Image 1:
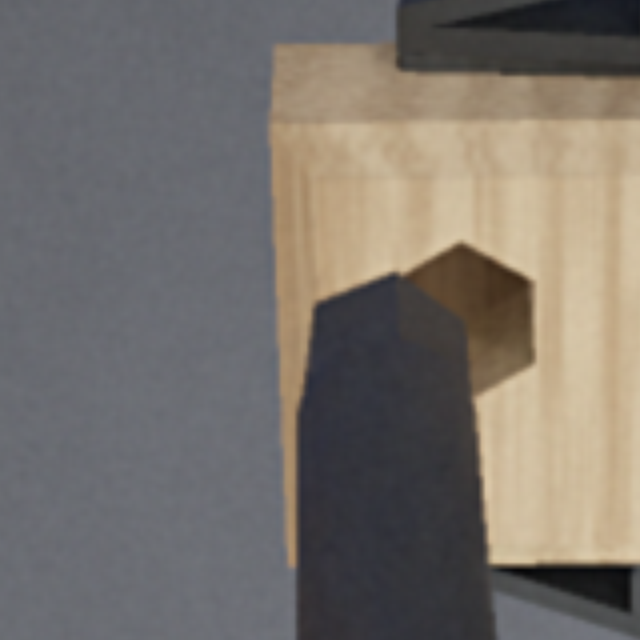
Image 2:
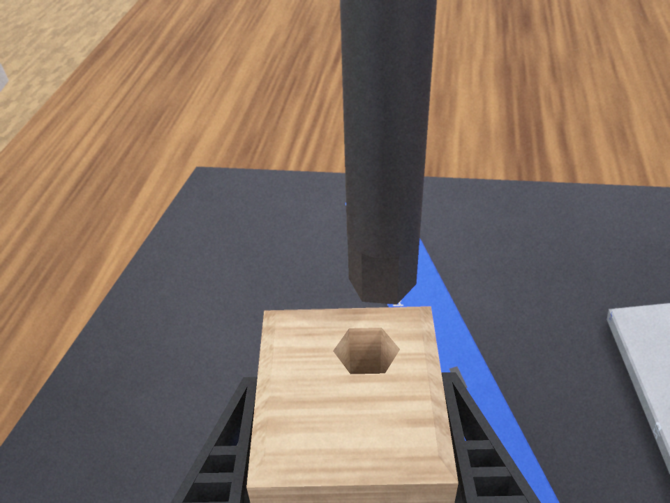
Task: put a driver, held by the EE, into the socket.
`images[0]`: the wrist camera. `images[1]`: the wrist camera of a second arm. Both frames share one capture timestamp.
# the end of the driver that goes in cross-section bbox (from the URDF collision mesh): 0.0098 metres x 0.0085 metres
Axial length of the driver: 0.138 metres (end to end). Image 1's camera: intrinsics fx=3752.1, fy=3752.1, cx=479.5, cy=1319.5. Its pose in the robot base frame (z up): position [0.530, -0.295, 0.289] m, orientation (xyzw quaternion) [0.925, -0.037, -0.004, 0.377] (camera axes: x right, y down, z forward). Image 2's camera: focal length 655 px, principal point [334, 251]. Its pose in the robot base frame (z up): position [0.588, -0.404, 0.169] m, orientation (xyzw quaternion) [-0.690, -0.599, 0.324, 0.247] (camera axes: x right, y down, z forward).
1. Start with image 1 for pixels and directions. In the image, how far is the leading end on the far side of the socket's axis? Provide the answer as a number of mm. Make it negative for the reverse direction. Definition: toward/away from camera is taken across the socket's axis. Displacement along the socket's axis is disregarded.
-3
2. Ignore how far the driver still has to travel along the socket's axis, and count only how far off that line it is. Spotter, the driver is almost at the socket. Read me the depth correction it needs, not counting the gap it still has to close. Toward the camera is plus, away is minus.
-3 mm
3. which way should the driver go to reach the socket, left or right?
right
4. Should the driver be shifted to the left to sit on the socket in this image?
No
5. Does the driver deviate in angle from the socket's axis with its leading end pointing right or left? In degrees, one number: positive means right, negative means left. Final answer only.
-0.8
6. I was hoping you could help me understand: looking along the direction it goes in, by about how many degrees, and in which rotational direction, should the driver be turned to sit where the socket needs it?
8.9° counterclockwise
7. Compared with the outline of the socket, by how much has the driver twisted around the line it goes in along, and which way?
Clockwise, 8.9°.
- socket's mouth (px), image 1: [461, 324]
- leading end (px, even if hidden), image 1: [383, 349]
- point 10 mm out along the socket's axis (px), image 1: [464, 394]
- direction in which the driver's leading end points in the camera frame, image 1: [-0.04, -0.61, 0.79]
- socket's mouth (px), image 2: [366, 350]
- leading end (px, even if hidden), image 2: [382, 284]
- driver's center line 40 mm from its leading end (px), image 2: [387, 17]
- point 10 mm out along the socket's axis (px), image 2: [366, 304]
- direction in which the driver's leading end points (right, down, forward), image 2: [0.04, 0.73, 0.69]
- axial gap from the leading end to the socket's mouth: 9 mm
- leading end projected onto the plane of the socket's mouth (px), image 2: [381, 326]
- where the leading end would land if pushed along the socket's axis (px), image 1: [383, 284]
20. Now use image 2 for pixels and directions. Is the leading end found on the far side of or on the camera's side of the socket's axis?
far side
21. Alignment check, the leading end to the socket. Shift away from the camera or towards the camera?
towards
